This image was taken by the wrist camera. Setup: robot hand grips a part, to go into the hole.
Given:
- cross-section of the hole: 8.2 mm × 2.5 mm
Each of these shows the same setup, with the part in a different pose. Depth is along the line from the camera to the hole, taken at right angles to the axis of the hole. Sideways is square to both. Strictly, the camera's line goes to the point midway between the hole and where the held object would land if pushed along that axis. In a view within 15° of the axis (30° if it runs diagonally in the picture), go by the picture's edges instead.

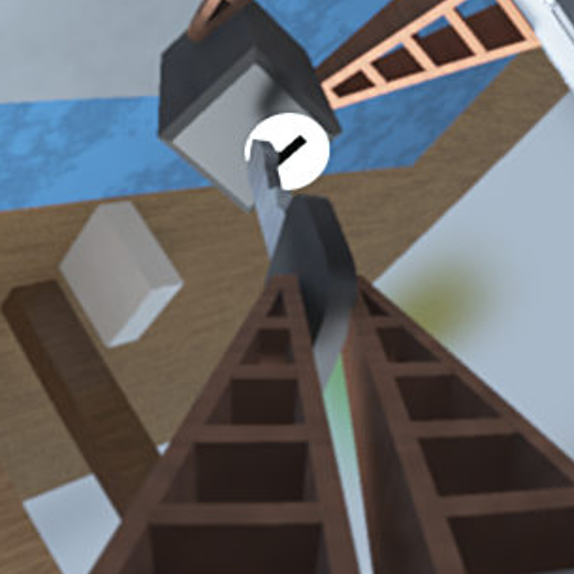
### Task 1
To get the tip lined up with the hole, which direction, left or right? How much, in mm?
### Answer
right, 5 mm

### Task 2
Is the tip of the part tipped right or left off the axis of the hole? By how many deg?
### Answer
left, 3°

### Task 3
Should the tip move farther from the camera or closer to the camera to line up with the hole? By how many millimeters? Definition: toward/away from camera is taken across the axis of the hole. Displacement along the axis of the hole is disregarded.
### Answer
farther, 7 mm

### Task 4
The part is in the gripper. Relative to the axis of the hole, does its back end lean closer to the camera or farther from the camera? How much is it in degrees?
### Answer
farther, 5°
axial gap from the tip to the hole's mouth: 8 mm

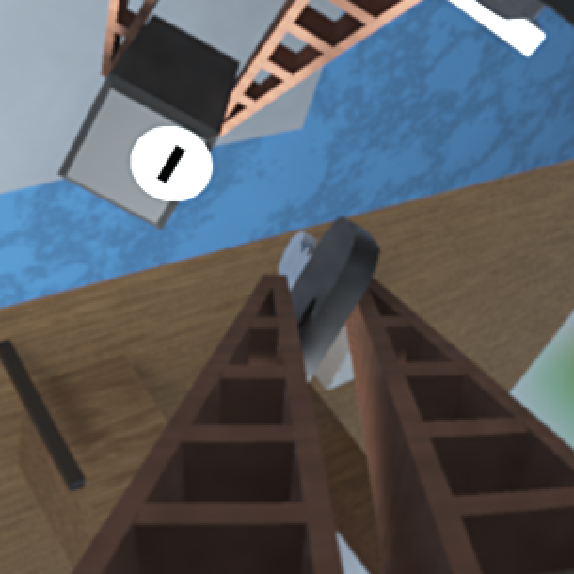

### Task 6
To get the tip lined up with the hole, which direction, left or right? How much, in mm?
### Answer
left, 23 mm

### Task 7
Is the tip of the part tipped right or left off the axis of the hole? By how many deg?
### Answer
left, 1°

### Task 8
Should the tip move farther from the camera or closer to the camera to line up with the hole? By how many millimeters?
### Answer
closer, 5 mm

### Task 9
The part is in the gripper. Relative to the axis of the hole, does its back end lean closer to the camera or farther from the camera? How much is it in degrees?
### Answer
closer, 20°
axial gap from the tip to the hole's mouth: 12 mm

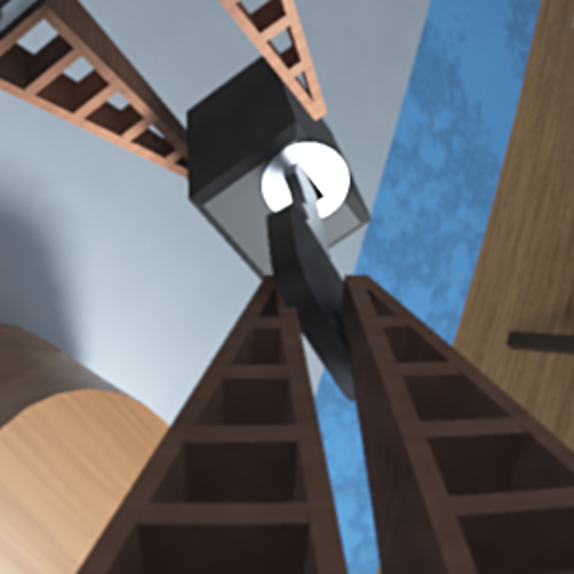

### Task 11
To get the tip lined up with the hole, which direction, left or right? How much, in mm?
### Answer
right, 1 mm

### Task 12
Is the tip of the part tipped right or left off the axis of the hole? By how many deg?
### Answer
right, 3°

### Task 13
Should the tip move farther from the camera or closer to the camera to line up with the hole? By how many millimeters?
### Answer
farther, 3 mm
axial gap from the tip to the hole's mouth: 0 mm

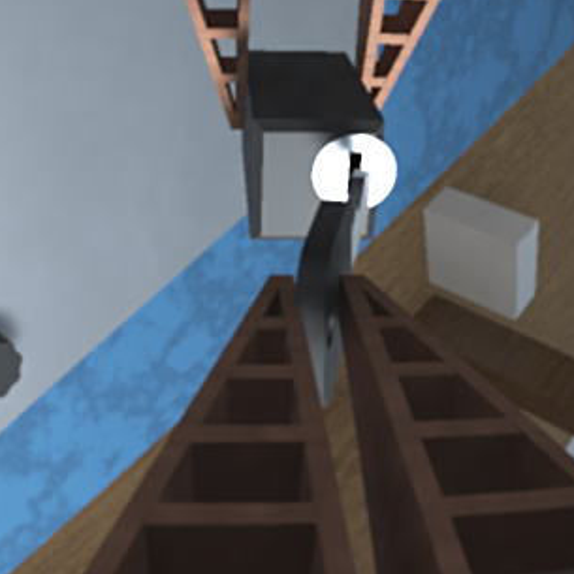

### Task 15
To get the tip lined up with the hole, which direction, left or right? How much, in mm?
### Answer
left, 1 mm

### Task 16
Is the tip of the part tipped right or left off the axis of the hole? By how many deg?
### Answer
right, 15°

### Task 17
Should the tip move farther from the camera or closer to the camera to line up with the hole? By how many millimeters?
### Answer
farther, 2 mm

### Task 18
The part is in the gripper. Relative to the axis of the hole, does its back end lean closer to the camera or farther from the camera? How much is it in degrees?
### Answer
closer, 7°
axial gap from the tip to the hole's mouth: 6 mm

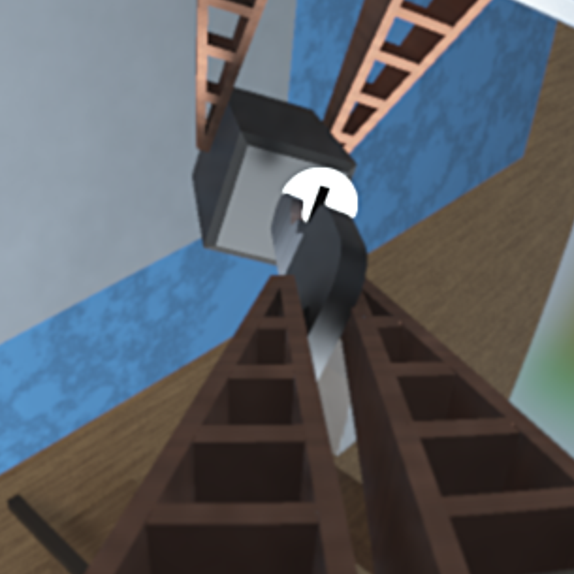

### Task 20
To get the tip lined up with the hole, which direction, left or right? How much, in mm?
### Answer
right, 5 mm

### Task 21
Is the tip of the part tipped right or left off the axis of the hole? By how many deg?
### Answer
right, 3°

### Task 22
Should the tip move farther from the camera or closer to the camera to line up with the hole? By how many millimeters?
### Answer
farther, 8 mm

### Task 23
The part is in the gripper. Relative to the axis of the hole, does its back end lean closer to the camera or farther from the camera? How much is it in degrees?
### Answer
closer, 3°
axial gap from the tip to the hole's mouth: 10 mm
